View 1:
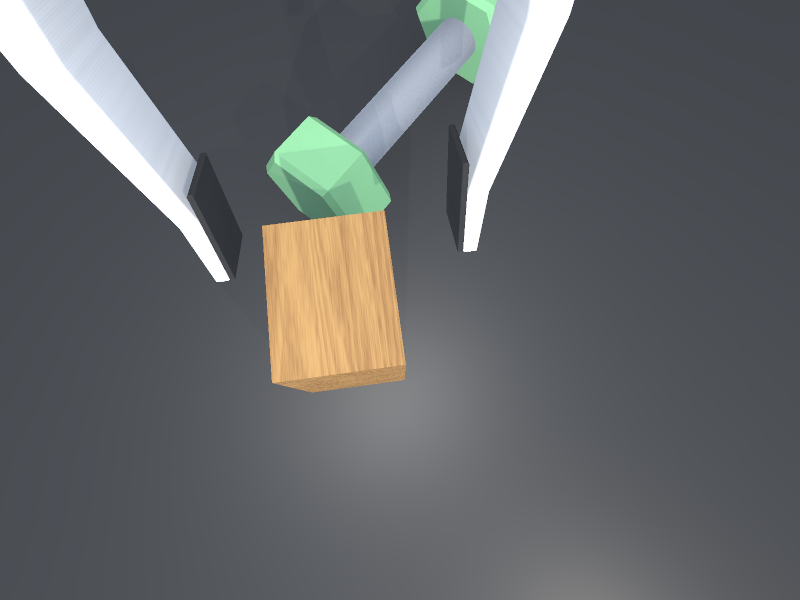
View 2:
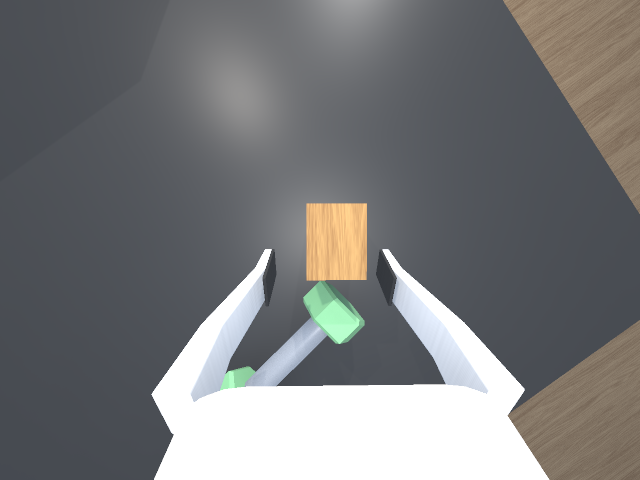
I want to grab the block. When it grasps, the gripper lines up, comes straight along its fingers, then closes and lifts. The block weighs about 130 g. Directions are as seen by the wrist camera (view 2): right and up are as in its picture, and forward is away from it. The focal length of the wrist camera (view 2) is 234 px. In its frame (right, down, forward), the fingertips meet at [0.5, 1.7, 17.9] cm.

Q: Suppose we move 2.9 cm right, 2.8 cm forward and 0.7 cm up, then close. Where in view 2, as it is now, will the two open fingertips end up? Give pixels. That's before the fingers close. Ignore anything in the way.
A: [314, 250] and [402, 251]

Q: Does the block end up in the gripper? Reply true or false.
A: false
